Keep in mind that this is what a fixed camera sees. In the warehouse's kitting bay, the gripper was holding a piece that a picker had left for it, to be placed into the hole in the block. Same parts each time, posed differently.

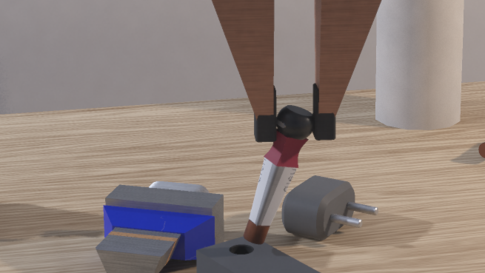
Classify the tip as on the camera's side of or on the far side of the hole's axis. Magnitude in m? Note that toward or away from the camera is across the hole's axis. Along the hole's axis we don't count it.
Camera's side, 0.001 m

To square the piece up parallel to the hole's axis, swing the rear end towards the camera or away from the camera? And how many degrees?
Towards, 1.8°

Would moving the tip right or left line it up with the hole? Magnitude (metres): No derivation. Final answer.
Left, 0.005 m

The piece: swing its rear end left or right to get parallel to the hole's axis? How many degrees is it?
Left, 19.0°
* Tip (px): [253, 239]
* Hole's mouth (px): [241, 249]
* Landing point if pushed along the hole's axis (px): [253, 250]
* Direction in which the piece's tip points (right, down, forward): [-0.32, 0.92, 0.23]

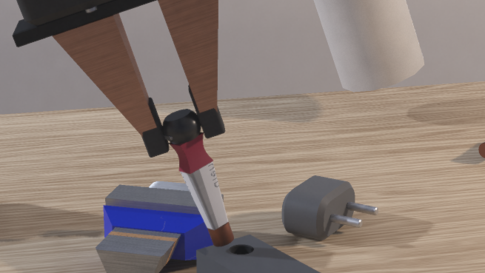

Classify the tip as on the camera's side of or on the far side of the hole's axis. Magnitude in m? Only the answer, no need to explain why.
Camera's side, 0.001 m

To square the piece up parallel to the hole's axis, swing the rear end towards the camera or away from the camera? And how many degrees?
Away, 1.2°

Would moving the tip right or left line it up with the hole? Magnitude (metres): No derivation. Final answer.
Right, 0.008 m

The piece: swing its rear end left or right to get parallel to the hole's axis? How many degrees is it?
Right, 17.8°
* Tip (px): [224, 241]
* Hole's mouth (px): [241, 249]
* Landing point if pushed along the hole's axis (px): [224, 250]
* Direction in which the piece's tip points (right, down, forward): [0.31, 0.91, 0.28]

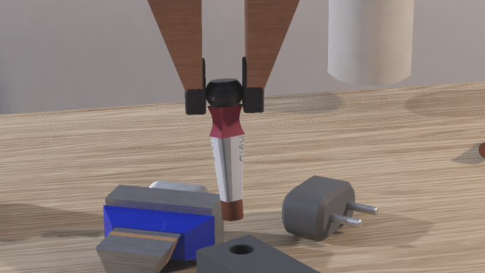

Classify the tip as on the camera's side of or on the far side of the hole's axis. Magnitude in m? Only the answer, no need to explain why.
Far side, 0.007 m

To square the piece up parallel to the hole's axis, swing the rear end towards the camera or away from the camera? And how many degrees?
Towards, 8.2°

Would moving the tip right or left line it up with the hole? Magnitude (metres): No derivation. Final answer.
Right, 0.004 m

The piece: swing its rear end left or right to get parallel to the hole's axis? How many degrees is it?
Right, 3.1°
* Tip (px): [232, 218]
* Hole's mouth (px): [241, 249]
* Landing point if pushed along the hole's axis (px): [233, 243]
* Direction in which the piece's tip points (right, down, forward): [0.06, 0.99, 0.13]

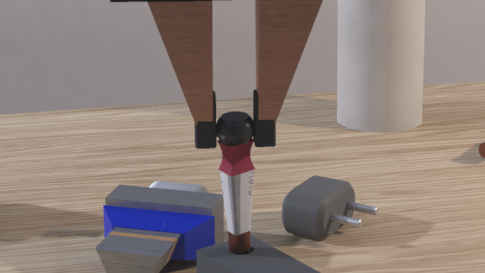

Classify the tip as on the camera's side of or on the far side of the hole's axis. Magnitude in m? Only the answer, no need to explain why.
Camera's side, 0.001 m

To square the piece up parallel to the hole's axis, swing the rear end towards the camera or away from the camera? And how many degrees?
Away, 2.7°

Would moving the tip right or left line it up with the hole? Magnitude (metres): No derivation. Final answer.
Right, 0.001 m

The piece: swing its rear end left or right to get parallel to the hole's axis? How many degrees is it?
Right, 1.3°
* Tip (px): [239, 248]
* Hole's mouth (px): [241, 249]
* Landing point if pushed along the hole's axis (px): [239, 250]
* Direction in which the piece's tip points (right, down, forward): [0.03, 0.95, 0.32]

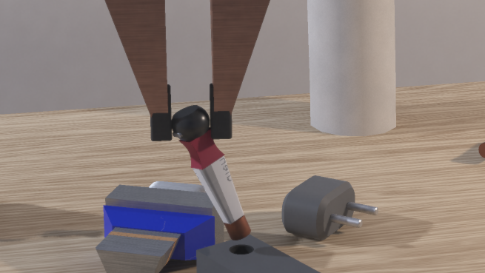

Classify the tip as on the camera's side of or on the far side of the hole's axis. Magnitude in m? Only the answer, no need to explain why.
0.000 m

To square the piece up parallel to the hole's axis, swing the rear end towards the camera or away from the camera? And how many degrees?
Away, 1.6°

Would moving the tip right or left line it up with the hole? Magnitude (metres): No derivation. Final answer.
0.000 m

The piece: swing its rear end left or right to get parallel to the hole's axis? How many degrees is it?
Right, 21.9°
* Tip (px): [241, 234]
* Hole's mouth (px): [241, 249]
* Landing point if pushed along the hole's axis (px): [241, 249]
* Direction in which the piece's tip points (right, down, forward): [0.38, 0.88, 0.28]

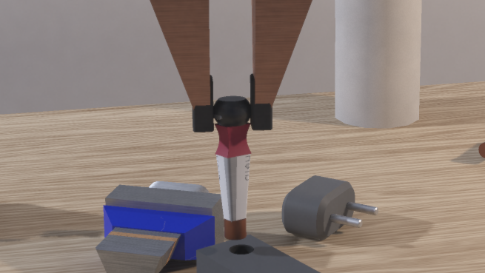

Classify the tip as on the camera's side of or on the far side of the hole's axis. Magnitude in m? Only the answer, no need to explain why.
0.000 m

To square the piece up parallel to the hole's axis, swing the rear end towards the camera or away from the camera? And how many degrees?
Towards, 5.5°

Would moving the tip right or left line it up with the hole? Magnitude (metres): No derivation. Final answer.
Right, 0.003 m

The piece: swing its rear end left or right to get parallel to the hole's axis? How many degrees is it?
Right, 0.7°
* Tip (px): [235, 236]
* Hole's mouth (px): [241, 249]
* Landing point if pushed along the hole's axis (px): [235, 249]
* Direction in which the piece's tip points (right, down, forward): [0.02, 0.98, 0.18]

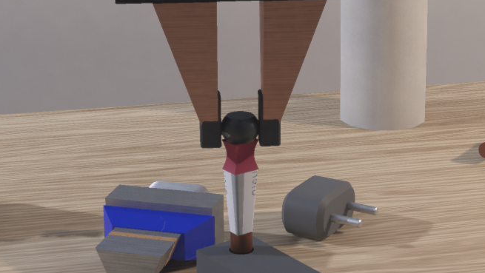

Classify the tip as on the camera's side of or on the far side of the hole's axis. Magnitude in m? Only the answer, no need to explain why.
0.000 m

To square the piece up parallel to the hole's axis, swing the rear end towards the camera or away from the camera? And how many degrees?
0.0°

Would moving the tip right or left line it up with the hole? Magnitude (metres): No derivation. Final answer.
0.000 m

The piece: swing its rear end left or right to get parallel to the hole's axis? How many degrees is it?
0.0°
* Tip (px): [241, 249]
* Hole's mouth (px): [241, 249]
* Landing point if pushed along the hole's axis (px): [241, 249]
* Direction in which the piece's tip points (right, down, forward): [0.01, 0.96, 0.27]

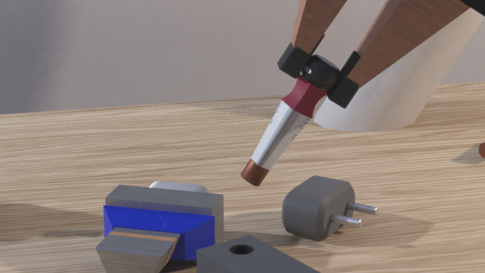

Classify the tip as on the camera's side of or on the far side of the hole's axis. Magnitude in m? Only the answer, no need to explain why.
0.000 m

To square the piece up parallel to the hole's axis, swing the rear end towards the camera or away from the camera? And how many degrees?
Towards, 5.0°

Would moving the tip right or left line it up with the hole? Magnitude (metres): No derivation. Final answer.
Left, 0.004 m

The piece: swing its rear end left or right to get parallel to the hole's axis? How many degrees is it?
Left, 33.0°
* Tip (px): [249, 180]
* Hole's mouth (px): [241, 249]
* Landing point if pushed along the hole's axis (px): [250, 249]
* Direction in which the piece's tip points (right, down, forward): [-0.54, 0.83, 0.15]
